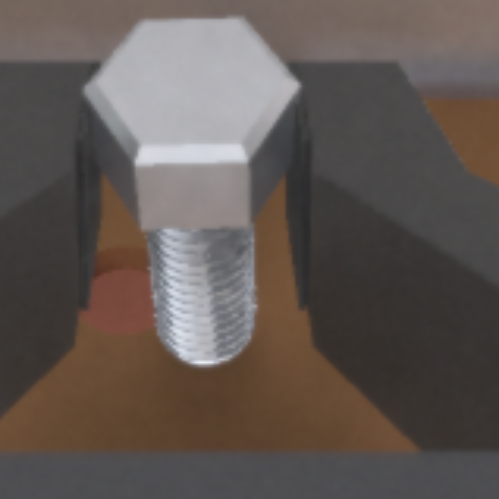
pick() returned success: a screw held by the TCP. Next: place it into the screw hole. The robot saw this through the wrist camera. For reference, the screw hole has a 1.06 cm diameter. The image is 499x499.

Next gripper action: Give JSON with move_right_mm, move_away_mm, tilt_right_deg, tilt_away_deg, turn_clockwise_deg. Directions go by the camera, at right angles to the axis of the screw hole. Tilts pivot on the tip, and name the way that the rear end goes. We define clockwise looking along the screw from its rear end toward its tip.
{"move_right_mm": -8.1, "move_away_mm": 4.9, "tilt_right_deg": 2, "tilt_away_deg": 0, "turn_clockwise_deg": 0}
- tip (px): [206, 323]
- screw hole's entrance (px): [124, 289]
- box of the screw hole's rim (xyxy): [72, 246, 175, 334]
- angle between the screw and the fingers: 61.4°
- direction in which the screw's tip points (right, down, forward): [0.04, 0.74, 0.68]
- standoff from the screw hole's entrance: 1 mm
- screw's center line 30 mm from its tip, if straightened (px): [208, 129]
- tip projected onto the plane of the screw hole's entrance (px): [206, 329]
